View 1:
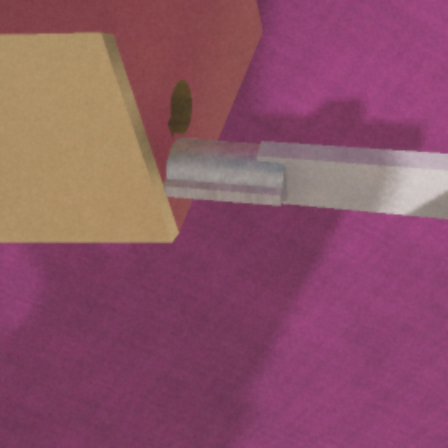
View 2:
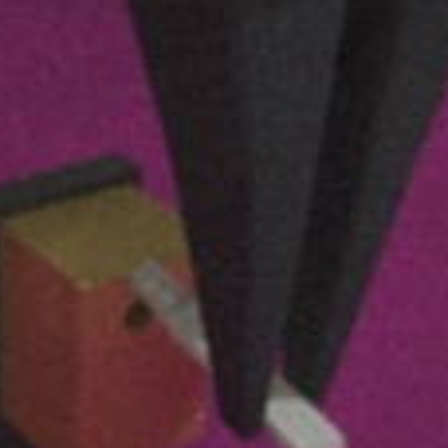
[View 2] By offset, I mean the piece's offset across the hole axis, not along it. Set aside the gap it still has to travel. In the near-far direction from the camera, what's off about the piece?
It's too near the camera.
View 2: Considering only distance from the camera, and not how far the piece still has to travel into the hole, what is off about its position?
It is too close to the camera
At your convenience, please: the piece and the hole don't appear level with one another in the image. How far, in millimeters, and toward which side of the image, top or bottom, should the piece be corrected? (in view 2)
Toward the bottom, 6 mm
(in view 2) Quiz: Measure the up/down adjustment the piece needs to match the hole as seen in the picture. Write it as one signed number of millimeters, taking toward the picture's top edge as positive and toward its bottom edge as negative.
-6 mm
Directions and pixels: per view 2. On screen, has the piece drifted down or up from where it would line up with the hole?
Up
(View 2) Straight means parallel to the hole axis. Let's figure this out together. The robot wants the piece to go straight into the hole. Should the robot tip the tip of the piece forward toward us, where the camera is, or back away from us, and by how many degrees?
Forward toward us, 5 degrees.
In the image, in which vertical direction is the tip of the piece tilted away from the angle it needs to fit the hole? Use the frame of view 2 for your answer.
Up
